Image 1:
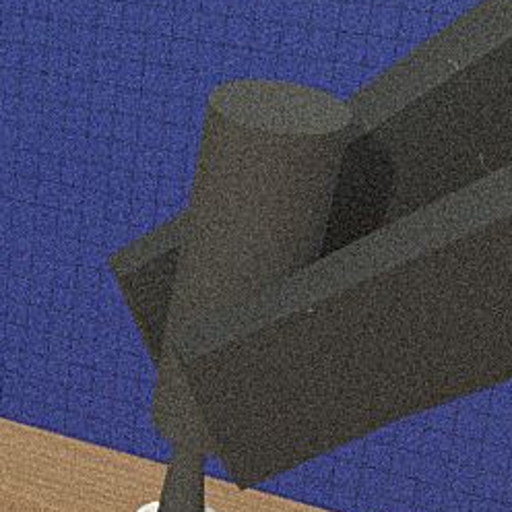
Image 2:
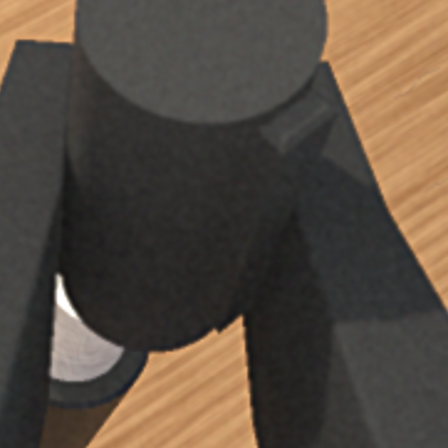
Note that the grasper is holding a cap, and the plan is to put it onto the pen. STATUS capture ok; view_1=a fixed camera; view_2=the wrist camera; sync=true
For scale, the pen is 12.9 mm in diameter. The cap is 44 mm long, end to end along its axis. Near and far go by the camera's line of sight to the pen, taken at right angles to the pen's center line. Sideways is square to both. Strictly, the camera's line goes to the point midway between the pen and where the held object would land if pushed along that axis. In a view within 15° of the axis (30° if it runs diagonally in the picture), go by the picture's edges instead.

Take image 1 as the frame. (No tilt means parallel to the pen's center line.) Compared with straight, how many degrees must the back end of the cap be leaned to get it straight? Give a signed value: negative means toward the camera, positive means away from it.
+8°
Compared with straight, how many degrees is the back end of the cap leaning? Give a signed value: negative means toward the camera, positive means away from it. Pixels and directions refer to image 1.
-8°
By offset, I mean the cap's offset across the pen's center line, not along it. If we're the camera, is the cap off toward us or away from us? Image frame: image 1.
away from us
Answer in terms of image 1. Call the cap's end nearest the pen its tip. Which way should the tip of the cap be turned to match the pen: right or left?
Right
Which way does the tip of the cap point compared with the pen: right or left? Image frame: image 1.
Left
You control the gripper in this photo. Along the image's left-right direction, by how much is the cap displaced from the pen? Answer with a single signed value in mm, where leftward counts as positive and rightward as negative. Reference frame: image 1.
-2.9 mm
